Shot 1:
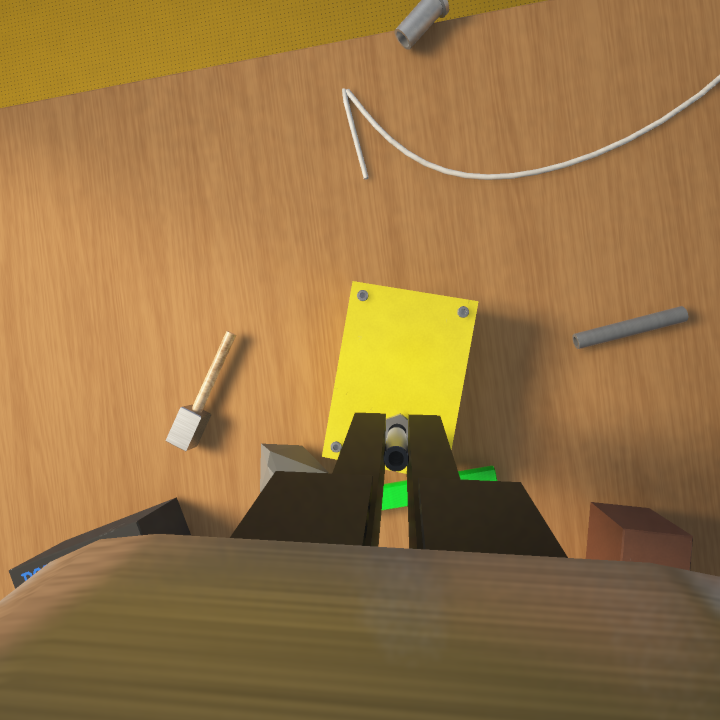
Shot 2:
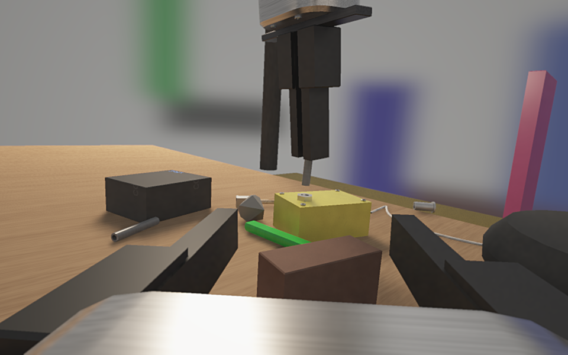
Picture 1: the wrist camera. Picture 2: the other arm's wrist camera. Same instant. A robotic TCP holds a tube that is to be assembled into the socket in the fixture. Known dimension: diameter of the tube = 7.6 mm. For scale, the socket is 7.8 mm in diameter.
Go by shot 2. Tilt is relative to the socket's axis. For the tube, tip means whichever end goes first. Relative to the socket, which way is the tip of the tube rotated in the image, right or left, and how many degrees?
Left, 2.8 degrees

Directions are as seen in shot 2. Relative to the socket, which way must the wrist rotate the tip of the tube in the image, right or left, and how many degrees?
Right, 2.8 degrees

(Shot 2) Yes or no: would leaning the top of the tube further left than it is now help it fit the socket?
yes
